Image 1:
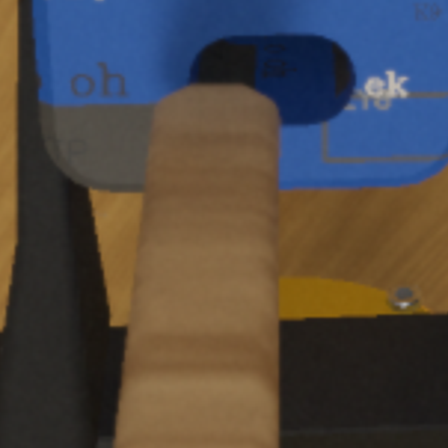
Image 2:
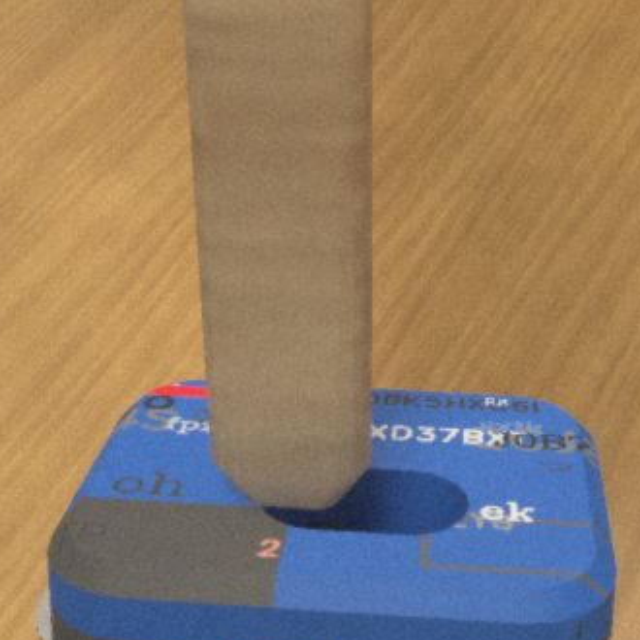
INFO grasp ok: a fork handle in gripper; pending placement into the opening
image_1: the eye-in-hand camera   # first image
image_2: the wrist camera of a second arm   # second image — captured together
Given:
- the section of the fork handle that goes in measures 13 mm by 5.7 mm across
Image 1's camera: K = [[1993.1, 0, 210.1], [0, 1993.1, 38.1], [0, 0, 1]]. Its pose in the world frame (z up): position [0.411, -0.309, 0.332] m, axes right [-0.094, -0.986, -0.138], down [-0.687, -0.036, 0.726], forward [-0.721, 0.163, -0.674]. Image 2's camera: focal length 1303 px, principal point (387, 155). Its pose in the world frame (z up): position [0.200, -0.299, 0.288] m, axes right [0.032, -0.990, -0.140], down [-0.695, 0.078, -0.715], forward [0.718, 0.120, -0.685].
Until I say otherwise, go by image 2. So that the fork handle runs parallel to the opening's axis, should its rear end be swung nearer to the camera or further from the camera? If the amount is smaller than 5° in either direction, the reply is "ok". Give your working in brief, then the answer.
If it were straight, the fork handle would be seen about 59° from end-on
It's seen about 50° from end-on
Its rear end leans 59 - 50 = 9° nearer to the camera, so its leading end points further from the camera
=> further
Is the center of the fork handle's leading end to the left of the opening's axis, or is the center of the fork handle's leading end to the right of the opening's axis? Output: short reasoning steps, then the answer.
Leading end at (292, 493), opening at (363, 498)
Gap along the axis ≈ 1.0 mm
Pushed straight in, it lands at (292, 504)
Its miss has a component of 71.4 px to the left
Scale that way ≈ 12.12 px/mm
Offset = 71.4 / 12.12 = 5.9 mm
=> left
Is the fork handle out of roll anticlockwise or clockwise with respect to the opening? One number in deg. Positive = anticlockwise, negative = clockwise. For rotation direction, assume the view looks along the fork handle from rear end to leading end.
-1
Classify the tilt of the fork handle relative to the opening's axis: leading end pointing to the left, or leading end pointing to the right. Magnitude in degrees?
right, 1°
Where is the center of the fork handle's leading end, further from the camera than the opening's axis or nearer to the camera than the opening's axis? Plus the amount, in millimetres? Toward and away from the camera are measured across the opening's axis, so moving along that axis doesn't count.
nearer, 0.8 mm
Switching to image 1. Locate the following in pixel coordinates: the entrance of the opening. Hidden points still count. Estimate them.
(272, 80)
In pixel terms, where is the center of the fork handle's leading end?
(217, 98)
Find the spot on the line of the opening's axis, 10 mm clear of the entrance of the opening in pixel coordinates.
(271, 114)
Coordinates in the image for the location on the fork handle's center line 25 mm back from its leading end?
(209, 231)
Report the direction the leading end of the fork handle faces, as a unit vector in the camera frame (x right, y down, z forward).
[0.03, -0.47, 0.88]
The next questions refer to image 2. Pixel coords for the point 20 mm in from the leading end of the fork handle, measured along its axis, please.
(286, 283)
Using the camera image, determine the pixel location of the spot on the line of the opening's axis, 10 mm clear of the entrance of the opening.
(365, 388)
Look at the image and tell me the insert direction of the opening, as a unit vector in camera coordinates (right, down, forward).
[-0.02, 0.96, 0.28]
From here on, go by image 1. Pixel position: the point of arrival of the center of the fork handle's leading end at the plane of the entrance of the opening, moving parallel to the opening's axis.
(217, 95)
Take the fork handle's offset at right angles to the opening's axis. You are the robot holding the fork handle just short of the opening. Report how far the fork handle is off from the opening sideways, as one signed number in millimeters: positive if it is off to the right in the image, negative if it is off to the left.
-5.6 mm
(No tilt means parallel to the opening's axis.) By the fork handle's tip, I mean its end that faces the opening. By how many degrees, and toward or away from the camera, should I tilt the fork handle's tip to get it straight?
9 degrees, away from the camera.
